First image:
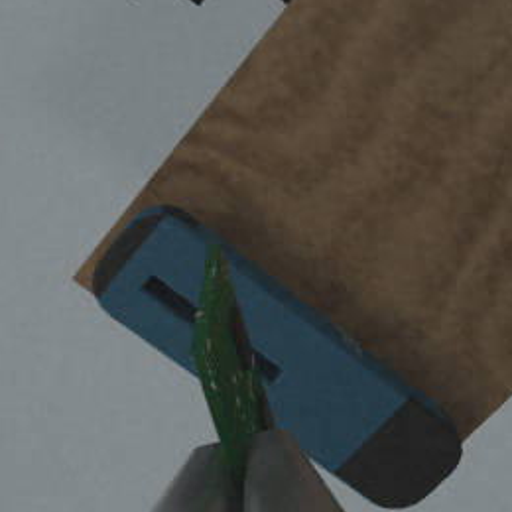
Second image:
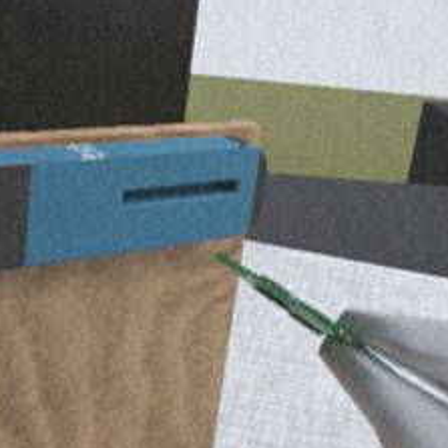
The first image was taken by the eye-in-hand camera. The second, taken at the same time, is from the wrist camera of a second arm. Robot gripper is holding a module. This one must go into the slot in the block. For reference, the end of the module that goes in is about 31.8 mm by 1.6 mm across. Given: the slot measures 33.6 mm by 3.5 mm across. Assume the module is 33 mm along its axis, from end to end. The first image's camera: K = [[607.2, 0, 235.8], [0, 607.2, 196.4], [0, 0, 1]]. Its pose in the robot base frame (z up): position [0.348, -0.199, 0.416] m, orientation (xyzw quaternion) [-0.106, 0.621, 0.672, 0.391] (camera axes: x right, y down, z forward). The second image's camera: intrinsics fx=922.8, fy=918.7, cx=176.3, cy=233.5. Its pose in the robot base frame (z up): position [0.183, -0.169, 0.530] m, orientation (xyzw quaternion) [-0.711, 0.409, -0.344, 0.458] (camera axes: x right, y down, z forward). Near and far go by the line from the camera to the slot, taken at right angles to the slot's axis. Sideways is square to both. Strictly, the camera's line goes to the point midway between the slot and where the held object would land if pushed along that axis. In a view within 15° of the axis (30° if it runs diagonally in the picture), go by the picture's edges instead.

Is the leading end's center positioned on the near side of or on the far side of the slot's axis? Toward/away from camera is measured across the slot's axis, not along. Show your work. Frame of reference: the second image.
The second image: leading end at (255, 284), slot at (183, 192)
The first image: leading end at (242, 334), slot at (214, 331)
Let g be the gap along the axis, d the offset away from the second image's camera, and s the offset downward in the second image
s ≈ 10.1 mm
In the second image it looks 24.1 mm out along the axis: 0.65 g + 0.76 d - 0.03 s = 24.1
In the first image it looks 0.1 mm out along the axis: 0.46 g - 0.79 d - 0.41 s = 0.1
Solving: g = 26.1 mm, d = 9.8 mm
=> Far side

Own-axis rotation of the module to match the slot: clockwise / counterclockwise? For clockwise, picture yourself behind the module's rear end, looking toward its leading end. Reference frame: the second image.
Counterclockwise
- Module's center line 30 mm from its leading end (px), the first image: (242, 468)
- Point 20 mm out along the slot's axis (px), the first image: (208, 386)
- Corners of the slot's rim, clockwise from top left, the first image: (152, 275), (283, 372), (272, 384), (142, 288)
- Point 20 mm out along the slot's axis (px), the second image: (235, 220)
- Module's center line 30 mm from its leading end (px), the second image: (350, 342)
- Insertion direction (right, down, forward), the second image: [-0.57, -0.34, 0.75]
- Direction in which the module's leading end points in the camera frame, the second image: [-0.57, -0.34, 0.75]
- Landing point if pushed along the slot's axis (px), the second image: (188, 243)
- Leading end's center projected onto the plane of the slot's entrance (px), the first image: (242, 271)
